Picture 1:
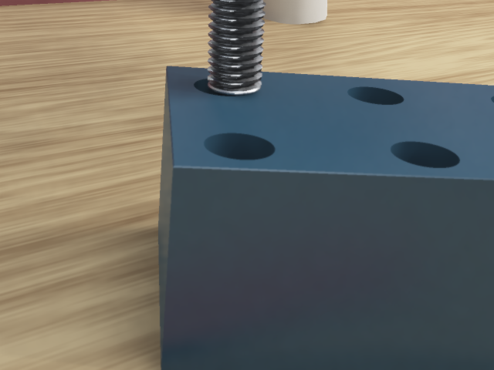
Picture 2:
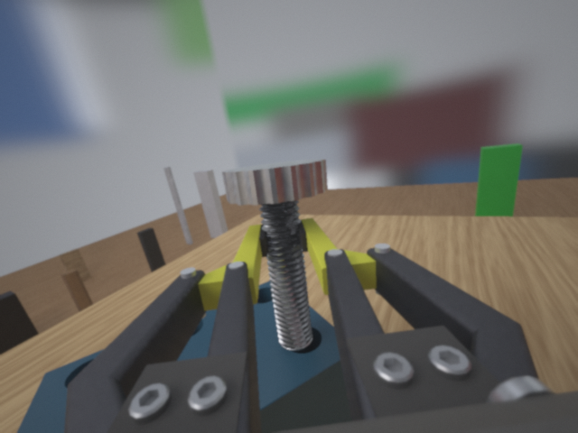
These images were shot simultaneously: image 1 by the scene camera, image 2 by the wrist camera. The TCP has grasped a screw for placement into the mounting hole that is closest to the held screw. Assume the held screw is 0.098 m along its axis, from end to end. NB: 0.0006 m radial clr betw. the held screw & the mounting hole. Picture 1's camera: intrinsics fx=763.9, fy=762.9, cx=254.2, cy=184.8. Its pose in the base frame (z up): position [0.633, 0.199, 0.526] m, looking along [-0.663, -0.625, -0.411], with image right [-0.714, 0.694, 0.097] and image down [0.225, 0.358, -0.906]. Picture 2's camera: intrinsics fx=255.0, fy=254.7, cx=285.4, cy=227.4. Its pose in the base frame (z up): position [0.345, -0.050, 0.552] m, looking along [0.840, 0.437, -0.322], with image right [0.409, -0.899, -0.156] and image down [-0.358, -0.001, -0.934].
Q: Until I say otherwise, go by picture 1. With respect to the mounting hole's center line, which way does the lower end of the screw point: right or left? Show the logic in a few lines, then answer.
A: Lower end at (234, 87)
20 mm back along its center line: (236, 32)
If it were straight, that would be at (239, 32)
The difference has a component of 3.0 px left
At about 2.86 px/mm, that's 3.0 / 2.86 = 1.0 mm
Its tail end leans asin(1.0 / 20) = 3° that way, so its lower end points right
So: right
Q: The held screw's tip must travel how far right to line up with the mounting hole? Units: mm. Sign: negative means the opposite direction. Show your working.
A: Lower end at (234, 87), mounting hole at (223, 86)
Gap along the axis ≈ 0.7 mm
Pushed straight in, it lands at (234, 89)
Its miss has a component of 11.4 px right
Scale that way ≈ 2.77 px/mm
Offset = 11.4 / 2.77 = 4.1 mm
So: -4.1
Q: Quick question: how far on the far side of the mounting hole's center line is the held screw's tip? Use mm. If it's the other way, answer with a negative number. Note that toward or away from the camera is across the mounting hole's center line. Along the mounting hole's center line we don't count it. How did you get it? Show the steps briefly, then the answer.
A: Picture 1: lower end at (234, 87), mounting hole at (223, 86)
Picture 2: lower end at (295, 338), mounting hole at (303, 338)
Let g be the gap along the axis, d the offset away from picture 1's camera, and s the offset to the right in picture 1
s ≈ 4.1 mm
In picture 1 it looks 0.2 mm out along the axis: 0.96 g + 0.3 d = 0.2
In picture 2 it looks 0.7 mm out along the axis: 0.74 g - 0.64 d - 0.21 s = 0.7
Solving: g = 0.7 mm, d = -1.6 mm
So: -1.6
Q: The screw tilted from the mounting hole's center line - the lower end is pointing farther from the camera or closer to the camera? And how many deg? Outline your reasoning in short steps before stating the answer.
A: Lower end at (234, 87)
20 mm back along its center line: (236, 32)
If it were straight, that would be at (239, 32)
The difference has a component of 0.3 px closer to the camera
At about 0.66 px/mm, that's 0.3 / 0.66 = 0.5 mm
Its tail end leans asin(0.5 / 20) = 1° that way, so its lower end points farther from the camera
So: 1° farther
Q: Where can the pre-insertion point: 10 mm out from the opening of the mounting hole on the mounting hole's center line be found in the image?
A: (225, 60)
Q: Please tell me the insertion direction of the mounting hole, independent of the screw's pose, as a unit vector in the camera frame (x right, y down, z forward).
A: [-0.10, 0.91, 0.41]
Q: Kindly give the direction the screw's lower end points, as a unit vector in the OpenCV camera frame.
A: [-0.04, 0.90, 0.43]
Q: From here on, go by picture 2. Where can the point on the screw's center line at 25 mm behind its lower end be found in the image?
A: (291, 301)
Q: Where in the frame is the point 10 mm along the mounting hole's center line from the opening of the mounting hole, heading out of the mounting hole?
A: (301, 324)
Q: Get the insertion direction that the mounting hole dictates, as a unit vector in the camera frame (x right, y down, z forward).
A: [0.16, 0.93, 0.32]
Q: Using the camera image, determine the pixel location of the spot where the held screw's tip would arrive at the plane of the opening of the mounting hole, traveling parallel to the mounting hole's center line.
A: (295, 339)
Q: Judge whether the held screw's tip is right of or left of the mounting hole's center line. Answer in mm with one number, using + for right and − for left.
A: -4.4
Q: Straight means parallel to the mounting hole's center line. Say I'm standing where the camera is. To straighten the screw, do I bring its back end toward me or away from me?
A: Toward
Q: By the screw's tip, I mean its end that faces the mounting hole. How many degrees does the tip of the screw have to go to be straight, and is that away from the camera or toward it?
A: 2°, away from the camera
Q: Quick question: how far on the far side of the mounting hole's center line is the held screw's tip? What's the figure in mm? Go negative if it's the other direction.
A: 0.4
